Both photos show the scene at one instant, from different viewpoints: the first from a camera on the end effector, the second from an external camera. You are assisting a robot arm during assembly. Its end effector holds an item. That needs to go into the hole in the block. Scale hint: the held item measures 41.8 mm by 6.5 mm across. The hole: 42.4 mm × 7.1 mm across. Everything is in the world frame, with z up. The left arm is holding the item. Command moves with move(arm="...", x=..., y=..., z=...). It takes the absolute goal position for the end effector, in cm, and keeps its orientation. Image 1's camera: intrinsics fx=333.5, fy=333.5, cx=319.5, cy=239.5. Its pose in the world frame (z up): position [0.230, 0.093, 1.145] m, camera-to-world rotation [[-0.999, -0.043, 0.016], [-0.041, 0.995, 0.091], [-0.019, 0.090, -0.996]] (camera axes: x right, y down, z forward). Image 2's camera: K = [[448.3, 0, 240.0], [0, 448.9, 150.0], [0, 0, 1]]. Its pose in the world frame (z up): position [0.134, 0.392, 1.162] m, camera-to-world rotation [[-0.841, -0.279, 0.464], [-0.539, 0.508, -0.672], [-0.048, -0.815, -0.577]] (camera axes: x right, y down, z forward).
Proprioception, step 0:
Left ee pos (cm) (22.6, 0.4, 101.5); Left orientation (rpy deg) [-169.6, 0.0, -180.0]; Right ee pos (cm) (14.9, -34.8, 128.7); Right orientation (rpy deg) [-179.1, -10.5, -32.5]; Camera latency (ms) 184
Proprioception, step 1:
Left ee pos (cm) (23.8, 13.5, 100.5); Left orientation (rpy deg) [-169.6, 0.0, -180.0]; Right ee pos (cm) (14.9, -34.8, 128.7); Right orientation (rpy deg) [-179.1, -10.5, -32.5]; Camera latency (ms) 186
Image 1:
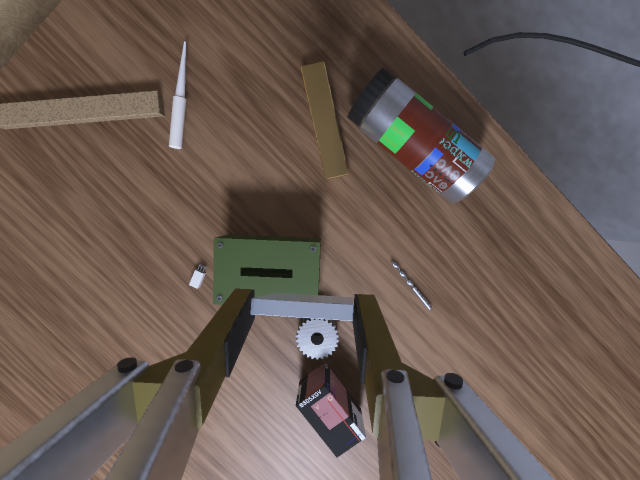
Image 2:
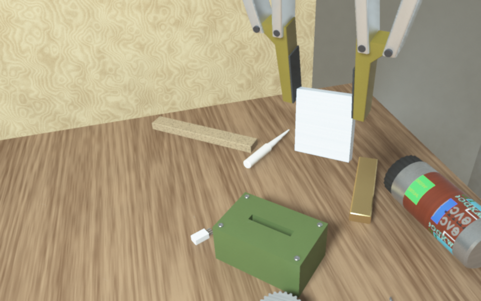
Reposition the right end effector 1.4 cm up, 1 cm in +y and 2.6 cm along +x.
move(arm="right", x=17.5, y=-33.8, z=130.1)
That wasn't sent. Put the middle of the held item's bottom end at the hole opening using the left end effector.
move(arm="left", x=28.0, y=13.8, z=91.6)
